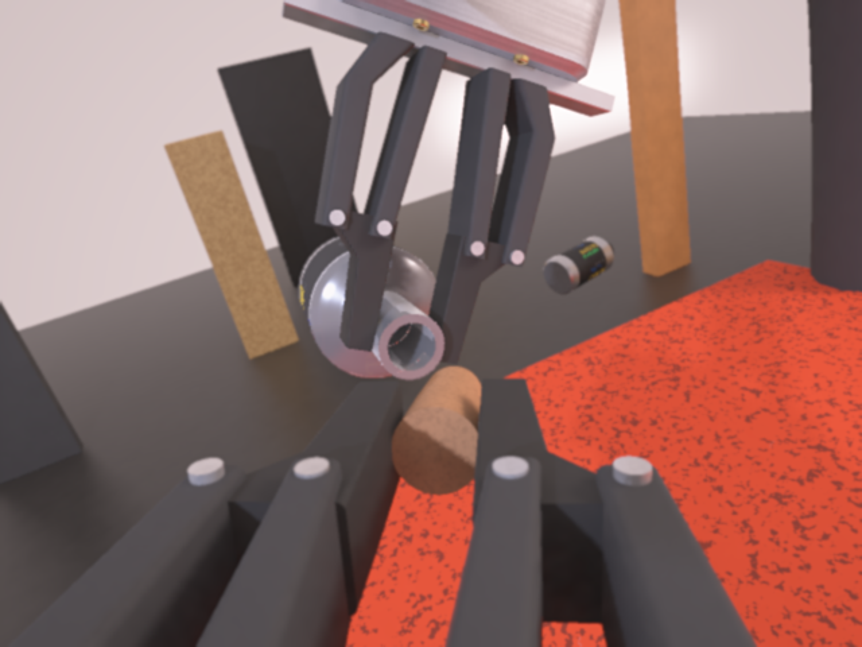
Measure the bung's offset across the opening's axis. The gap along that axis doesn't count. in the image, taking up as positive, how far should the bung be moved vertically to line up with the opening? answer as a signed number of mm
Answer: -1.1 mm

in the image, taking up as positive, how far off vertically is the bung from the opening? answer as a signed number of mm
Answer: +1.1 mm

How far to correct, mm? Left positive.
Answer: -1.9 mm

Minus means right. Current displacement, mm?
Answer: 1.9 mm

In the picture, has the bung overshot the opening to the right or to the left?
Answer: It has overshot to the left.

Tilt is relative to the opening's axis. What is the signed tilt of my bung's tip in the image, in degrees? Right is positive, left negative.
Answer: 24°

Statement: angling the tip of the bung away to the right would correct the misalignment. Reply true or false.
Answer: false

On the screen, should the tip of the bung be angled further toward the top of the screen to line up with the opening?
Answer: Yes

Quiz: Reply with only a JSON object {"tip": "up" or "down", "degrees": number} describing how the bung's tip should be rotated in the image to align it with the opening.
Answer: {"tip": "up", "degrees": 6}
